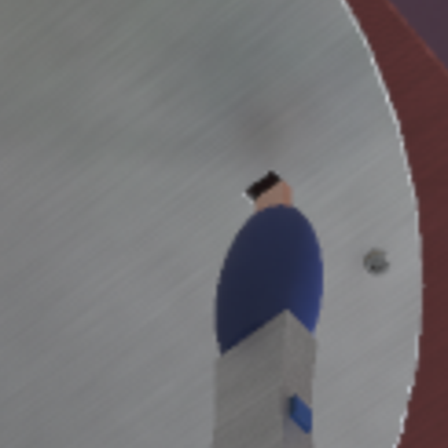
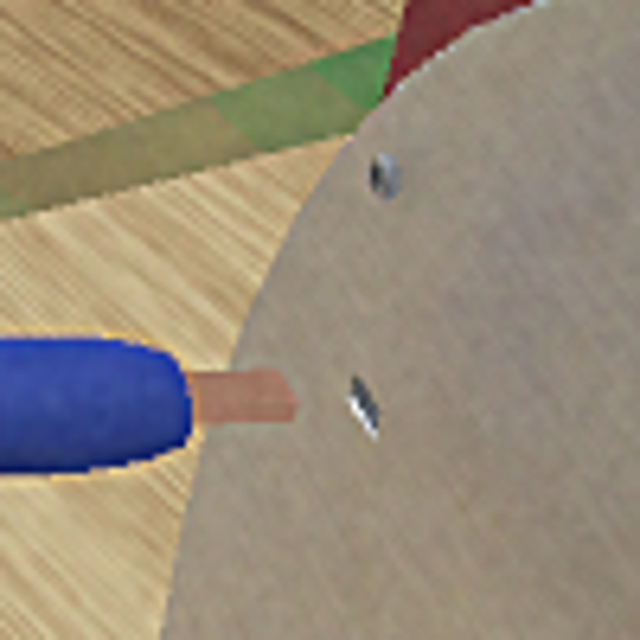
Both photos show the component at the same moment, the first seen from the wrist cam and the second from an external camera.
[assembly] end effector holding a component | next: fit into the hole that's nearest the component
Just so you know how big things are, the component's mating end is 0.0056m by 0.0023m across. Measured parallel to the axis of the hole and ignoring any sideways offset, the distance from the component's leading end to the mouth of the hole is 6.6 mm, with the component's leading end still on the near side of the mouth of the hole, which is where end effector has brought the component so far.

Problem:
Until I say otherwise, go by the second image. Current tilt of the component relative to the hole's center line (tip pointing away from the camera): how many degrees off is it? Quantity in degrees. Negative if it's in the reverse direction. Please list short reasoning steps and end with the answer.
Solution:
Tip at (287, 394)
20 mm back along its center line: (91, 402)
If it were straight, that would be at (91, 402)
The difference has a component of 0.0 px towards the camera
At about 3.57 px/mm, that's 0.0 / 3.57 = 0.0 mm
Its back end leans asin(0.0 / 20) = 0° that way
=> 0

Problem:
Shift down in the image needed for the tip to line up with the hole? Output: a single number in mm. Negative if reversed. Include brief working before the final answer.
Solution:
Tip at (287, 394), hole at (364, 404)
Gap along the axis ≈ 6.6 mm
Pushed straight in, it lands at (351, 391)
Its miss has a component of 13.2 px up in the image
Scale that way ≈ 10.28 px/mm
Offset = 13.2 / 10.28 = 1.3 mm
=> +1.3

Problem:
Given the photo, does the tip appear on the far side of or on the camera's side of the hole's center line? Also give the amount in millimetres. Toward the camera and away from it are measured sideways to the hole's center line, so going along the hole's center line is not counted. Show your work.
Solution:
The second image: tip at (287, 394), hole at (364, 404)
The first image: tip at (274, 193), hole at (263, 187)
Let g be the gap along the axis, d the offset away from the second image's camera, and s the offset downward in the second image
s ≈ -1.3 mm
In the second image it looks 7.2 mm out along the axis: 0.91 g + 0.4 d = 7.2
In the first image it looks 0.8 mm out along the axis: 0.48 g - 0.87 d - 0.14 s = 0.8
Solving: g = 6.6 mm, d = 2.9 mm
=> far side, 2.9 mm
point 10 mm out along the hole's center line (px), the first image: (261, 219)
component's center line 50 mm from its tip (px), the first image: (262, 412)
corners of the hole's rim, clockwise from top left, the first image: (244, 192), (272, 171), (283, 182), (255, 203)
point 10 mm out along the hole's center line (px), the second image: (266, 408)
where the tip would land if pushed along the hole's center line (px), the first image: (275, 173)
